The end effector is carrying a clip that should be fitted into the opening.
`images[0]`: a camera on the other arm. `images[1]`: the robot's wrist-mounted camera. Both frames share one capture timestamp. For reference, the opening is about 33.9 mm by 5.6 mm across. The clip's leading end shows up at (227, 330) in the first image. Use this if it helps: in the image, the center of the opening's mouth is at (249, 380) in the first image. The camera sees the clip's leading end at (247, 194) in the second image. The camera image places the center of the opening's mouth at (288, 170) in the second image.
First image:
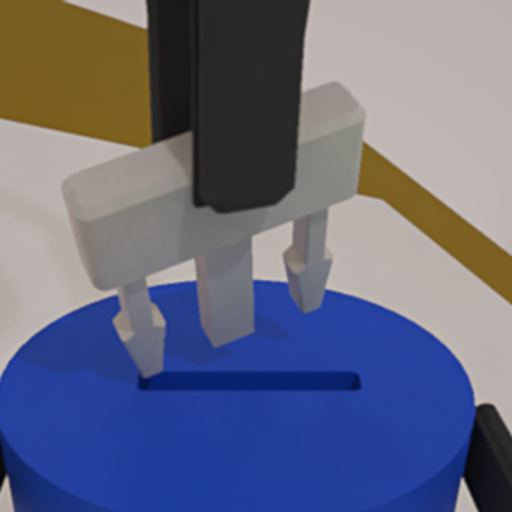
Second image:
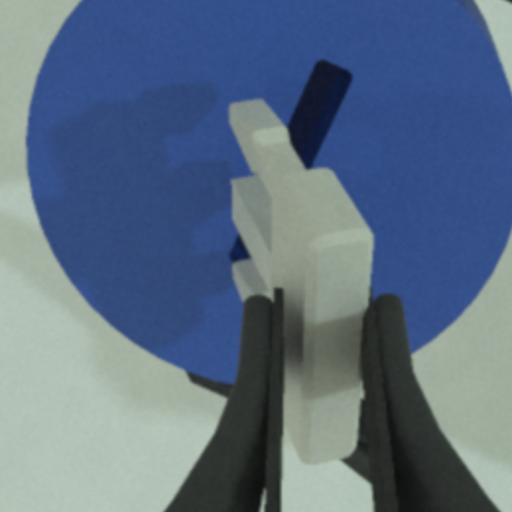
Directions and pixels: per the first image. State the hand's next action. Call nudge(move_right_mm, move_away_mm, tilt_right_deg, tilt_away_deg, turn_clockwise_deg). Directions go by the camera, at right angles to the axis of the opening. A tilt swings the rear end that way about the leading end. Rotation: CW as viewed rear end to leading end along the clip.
nudge(3.3, -4.3, 2, 26, 24)
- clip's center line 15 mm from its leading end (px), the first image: (223, 263)
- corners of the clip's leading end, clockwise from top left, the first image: (131, 354), (307, 284), (322, 306), (143, 378)
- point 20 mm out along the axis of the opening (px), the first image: (251, 256)
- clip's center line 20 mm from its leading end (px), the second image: (293, 280)
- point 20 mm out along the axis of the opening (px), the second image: (278, 227)
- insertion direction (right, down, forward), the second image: [0.05, -0.49, 0.87]
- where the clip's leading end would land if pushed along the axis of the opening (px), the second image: (251, 178)
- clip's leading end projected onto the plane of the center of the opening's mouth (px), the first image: (227, 366)
